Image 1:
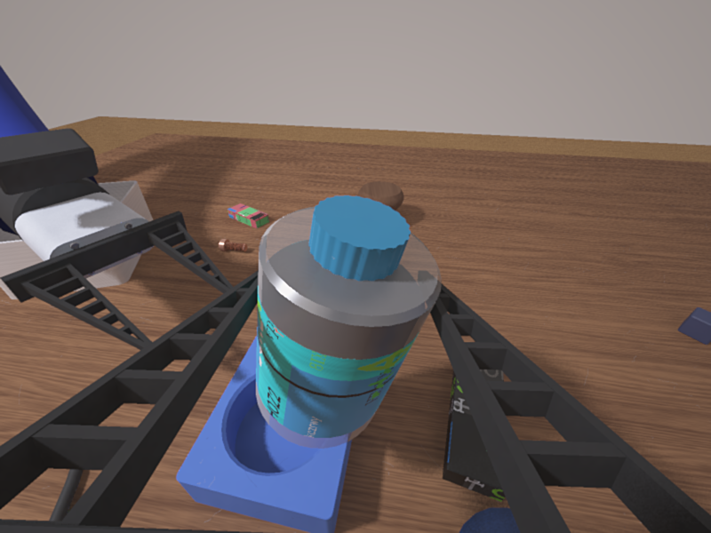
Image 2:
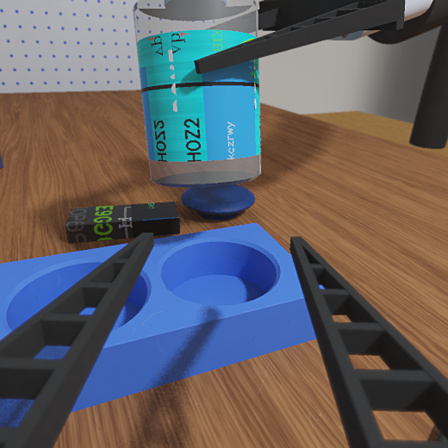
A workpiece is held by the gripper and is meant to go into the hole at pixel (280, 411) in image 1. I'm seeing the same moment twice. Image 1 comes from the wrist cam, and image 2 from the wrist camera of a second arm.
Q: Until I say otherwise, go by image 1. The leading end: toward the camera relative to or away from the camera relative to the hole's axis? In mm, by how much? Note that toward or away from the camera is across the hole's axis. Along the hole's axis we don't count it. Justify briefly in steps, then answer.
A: Image 1: leading end at (319, 383), hole at (280, 411)
Image 2: leading end at (206, 178), hole at (219, 266)
Let g be the gap along the axis, d the offset away from image 1's camera, and s the offset to the right in image 1
s ≈ 23.1 mm
In image 1 it looks 6.1 mm out along the axis: 0.49 g + 0.86 d - 0.1 s = 6.1
In image 2 it looks 49.8 mm out along the axis: 0.84 g - 0.41 d + 0.35 s = 49.8
Solving: g = 42.6 mm, d = -14.5 mm
=> Toward, 14.5 mm
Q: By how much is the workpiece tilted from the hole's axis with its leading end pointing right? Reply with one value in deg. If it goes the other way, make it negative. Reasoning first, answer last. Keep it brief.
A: Leading end at (319, 383)
50 mm back along its center line: (336, 320)
If it were straight, that would be at (313, 314)
The difference has a component of 20.8 px right
At about 2.43 px/mm, that's 20.8 / 2.43 = 8.6 mm
Its back end leans asin(8.6 / 50) = 10° that way, so its leading end points left
=> -10
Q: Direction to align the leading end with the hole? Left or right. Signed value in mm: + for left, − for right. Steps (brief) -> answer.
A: Leading end at (319, 383), hole at (280, 411)
Gap along the axis ≈ 42.4 mm
Pushed straight in, it lands at (322, 424)
Its miss has a component of 39.7 px right
Scale that way ≈ 1.72 px/mm
Offset = 39.7 / 1.72 = 23.1 mm
=> 23.1
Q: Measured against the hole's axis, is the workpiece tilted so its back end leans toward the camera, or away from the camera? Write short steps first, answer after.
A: Leading end at (319, 383)
50 mm back along its center line: (336, 320)
If it were straight, that would be at (313, 314)
The difference has a component of 8.3 px toward the camera
At about 1.79 px/mm, that's 8.3 / 1.79 = 4.6 mm
Its back end leans asin(4.6 / 50) = 5° that way, so its leading end points away from the camera
=> Toward
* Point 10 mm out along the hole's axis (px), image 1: (278, 403)
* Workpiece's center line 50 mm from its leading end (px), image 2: (200, 83)
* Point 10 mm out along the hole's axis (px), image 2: (219, 251)
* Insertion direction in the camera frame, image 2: [-0.03, 0.89, 0.46]
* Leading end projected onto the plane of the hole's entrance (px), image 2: (206, 243)
